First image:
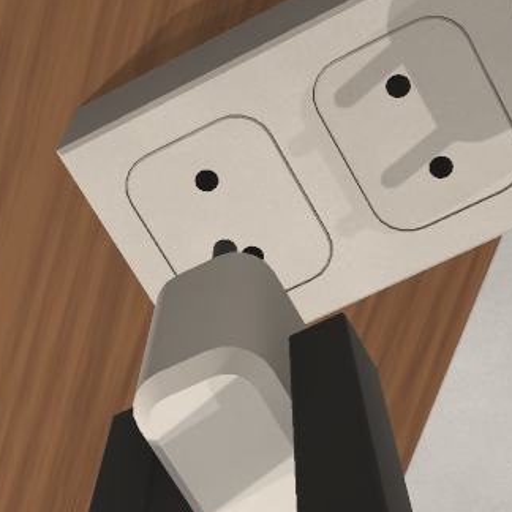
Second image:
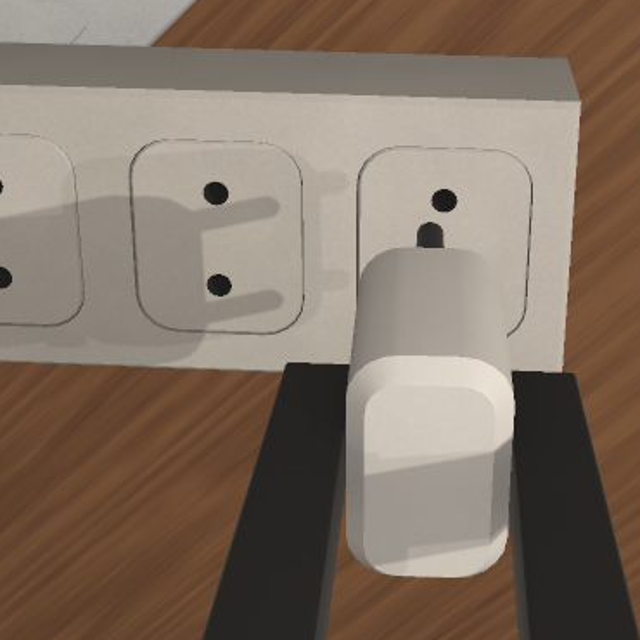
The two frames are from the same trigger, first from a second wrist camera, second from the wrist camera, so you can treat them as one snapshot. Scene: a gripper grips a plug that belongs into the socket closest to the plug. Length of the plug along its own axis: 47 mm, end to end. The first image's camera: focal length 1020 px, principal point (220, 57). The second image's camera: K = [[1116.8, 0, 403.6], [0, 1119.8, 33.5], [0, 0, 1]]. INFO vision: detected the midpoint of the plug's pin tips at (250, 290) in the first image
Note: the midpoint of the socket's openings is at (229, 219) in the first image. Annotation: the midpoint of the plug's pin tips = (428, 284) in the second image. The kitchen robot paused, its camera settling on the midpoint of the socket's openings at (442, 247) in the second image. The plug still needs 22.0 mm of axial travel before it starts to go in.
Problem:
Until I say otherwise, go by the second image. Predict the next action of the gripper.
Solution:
Move the plug 2.3 mm right and 5.1 mm farther from the camera. Then slide it straight in.
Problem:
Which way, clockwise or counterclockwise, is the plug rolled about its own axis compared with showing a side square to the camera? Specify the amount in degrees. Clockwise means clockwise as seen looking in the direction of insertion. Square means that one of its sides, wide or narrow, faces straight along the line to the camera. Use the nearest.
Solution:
1° clockwise
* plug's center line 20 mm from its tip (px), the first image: (247, 354)
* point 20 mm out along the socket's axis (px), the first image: (226, 268)
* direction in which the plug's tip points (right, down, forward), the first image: [0.06, -0.30, 0.95]
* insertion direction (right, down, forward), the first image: [0.04, -0.30, 0.95]
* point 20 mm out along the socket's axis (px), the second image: (442, 305)
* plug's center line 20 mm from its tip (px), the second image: (428, 355)
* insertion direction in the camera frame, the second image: [0.04, -0.30, 0.95]
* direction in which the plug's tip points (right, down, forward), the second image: [0.02, -0.32, 0.95]
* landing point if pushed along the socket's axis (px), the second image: (430, 222)
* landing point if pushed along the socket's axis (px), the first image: (251, 234)
